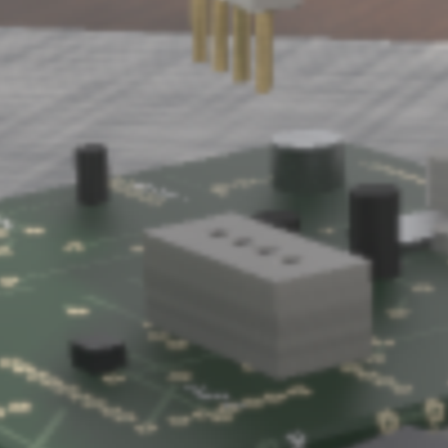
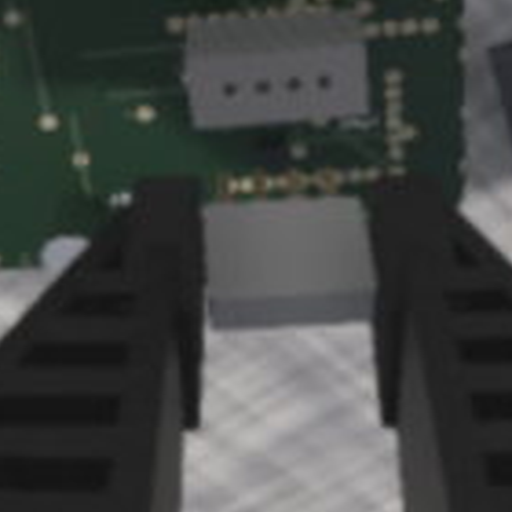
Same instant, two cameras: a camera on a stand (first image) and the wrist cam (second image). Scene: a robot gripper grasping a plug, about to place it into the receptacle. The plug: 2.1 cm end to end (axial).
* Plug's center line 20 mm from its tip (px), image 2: (292, 306)
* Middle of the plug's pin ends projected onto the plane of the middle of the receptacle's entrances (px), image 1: (237, 247)
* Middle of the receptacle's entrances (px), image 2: (277, 87)
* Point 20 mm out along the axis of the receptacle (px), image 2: (281, 198)
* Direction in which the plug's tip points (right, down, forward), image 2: [-0.09, -0.61, 0.79]
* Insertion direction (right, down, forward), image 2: [-0.02, -0.62, 0.79]
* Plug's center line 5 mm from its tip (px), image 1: (231, 15)
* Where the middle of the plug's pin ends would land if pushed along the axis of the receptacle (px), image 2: (273, 96)

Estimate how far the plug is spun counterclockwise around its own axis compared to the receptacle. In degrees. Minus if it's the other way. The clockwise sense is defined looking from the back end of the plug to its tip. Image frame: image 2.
-5
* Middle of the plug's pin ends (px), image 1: (231, 75)
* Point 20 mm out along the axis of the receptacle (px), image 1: (244, 7)
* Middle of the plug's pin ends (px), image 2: (275, 174)
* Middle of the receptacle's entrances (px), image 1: (253, 246)

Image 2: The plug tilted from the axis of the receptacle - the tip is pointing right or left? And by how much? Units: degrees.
Left, 4°

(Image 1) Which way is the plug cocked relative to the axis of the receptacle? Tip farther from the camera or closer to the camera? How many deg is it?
Farther, 3°

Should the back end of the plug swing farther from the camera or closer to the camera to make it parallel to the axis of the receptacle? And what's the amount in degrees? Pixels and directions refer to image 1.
Farther, 3°
